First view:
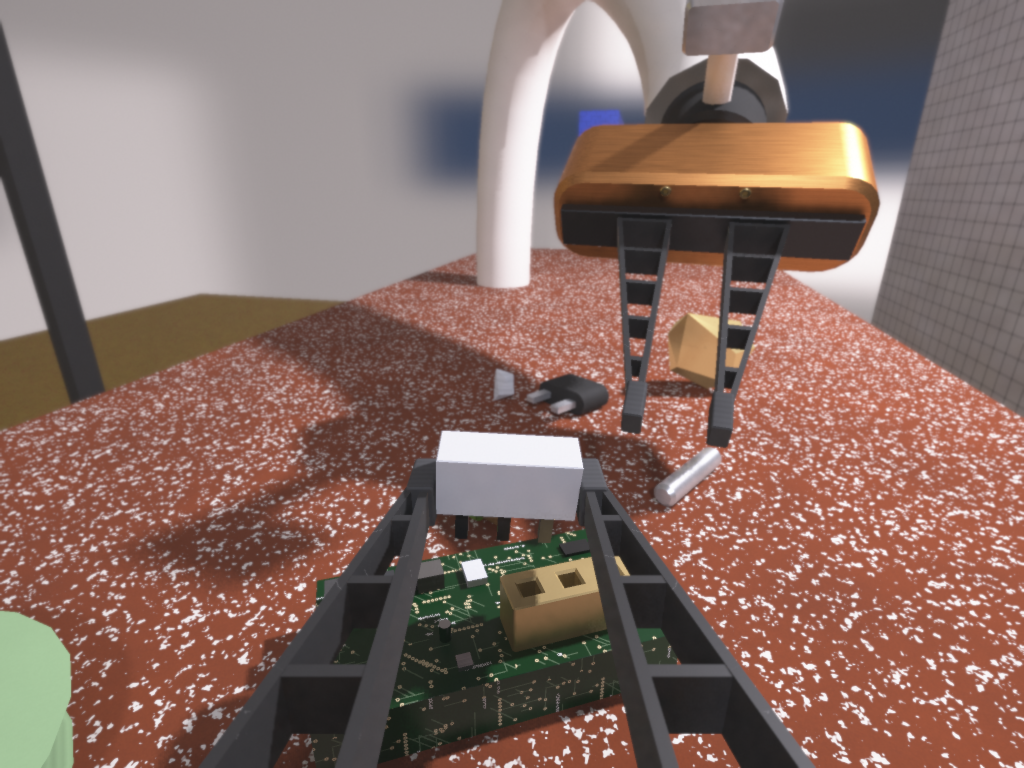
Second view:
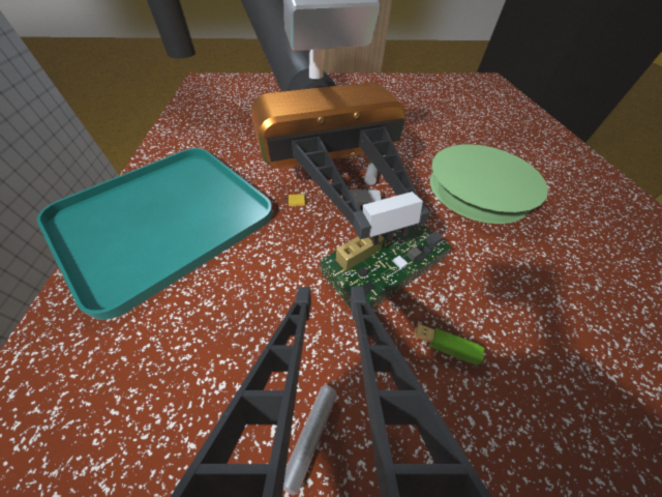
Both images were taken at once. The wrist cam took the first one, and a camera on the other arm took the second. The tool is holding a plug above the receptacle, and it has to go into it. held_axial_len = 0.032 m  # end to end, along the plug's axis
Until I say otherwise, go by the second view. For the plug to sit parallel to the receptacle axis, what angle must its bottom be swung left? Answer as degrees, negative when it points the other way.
8.7
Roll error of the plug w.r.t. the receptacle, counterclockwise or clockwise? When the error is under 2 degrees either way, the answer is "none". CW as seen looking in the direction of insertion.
clockwise
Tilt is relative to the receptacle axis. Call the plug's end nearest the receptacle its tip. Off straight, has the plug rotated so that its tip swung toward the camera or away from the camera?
Toward the camera
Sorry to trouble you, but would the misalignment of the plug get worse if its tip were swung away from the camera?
No
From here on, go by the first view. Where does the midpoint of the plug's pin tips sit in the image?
x=502, y=536
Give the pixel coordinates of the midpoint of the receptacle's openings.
x=569, y=577
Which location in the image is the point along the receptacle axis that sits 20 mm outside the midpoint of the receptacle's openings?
x=572, y=517
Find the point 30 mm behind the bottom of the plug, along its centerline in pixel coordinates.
x=509, y=454
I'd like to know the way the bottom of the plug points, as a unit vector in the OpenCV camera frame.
[-0.06, 0.86, 0.51]
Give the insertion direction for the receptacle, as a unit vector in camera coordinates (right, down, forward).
[0.00, 0.94, 0.35]
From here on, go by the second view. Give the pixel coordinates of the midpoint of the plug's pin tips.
x=389, y=239
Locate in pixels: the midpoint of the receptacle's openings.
x=360, y=243
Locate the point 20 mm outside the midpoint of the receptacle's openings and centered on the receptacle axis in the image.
x=364, y=225
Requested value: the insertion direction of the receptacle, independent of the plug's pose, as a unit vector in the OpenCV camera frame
[-0.02, 0.62, 0.78]
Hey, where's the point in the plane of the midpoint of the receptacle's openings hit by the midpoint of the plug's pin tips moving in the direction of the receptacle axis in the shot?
x=387, y=245
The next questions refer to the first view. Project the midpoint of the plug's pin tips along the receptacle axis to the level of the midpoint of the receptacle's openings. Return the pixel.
x=502, y=558
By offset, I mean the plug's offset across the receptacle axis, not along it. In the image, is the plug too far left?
Yes
